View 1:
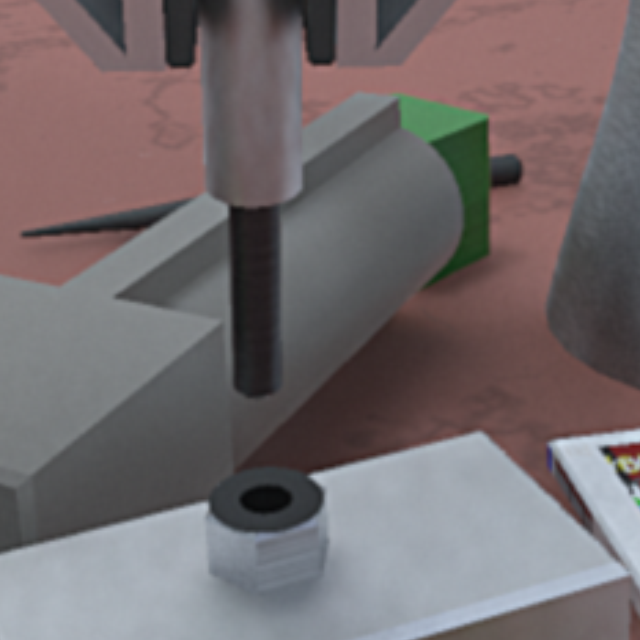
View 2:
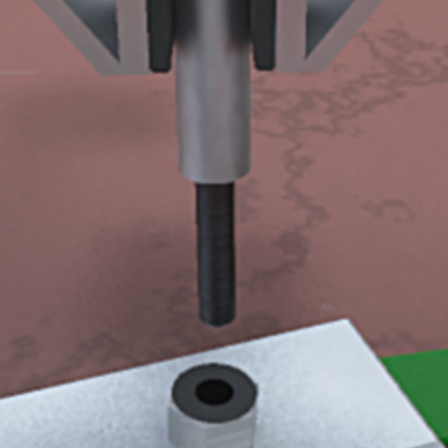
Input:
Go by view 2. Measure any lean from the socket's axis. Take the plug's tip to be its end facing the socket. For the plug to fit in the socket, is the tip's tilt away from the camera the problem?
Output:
No
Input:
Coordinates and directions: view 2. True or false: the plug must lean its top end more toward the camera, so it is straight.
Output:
True
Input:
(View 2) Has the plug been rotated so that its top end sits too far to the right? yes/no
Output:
no
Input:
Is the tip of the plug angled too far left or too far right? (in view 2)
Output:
Too far right
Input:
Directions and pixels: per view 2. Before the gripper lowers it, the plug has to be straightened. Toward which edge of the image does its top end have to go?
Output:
Right
